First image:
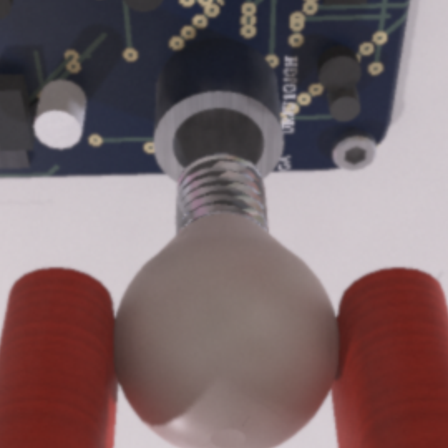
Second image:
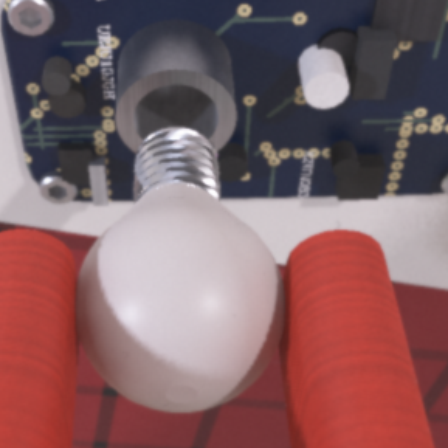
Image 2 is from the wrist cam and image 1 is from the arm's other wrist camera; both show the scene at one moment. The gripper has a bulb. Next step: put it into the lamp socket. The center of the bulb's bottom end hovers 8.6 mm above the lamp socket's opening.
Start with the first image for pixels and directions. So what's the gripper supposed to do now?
It's lined up and straight, so guide it straight in.
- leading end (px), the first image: x=220, y=185
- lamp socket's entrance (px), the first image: x=218, y=145
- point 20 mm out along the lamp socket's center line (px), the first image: x=221, y=246
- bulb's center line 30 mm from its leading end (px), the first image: x=226, y=364
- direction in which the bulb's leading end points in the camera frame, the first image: [0.00, -0.72, 0.69]
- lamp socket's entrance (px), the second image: x=175, y=119
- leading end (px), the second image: x=176, y=157
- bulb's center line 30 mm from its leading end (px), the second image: x=180, y=324
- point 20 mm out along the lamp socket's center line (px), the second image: x=178, y=213
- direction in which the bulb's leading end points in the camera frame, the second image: [0.00, -0.73, 0.69]
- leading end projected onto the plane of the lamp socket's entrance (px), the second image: x=175, y=119
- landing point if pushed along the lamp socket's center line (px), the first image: x=219, y=145

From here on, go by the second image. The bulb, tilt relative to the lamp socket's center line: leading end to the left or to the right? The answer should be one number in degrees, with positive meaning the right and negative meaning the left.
0
